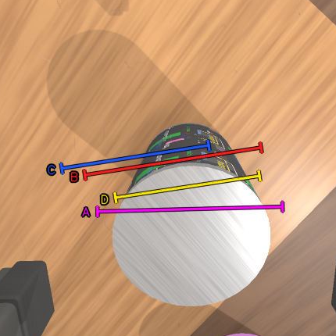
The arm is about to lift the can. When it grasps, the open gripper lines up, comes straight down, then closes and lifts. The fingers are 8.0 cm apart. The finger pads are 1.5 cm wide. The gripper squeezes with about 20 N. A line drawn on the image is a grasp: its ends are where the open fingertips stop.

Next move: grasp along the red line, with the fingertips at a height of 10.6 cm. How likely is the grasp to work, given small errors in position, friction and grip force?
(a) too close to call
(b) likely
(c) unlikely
c
